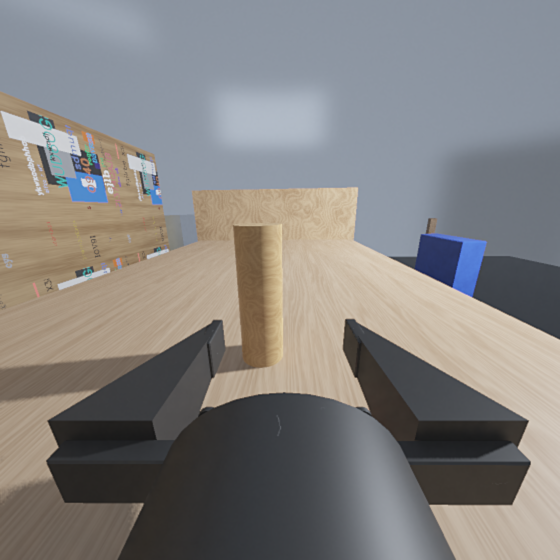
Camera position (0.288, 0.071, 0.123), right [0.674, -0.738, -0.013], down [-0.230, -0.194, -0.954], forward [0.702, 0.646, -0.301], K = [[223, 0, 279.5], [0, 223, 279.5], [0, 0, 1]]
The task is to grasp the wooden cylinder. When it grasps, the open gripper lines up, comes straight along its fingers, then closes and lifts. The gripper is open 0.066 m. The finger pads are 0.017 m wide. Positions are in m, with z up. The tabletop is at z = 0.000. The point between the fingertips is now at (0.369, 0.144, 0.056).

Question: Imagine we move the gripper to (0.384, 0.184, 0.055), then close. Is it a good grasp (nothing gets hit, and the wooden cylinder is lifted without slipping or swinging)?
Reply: No
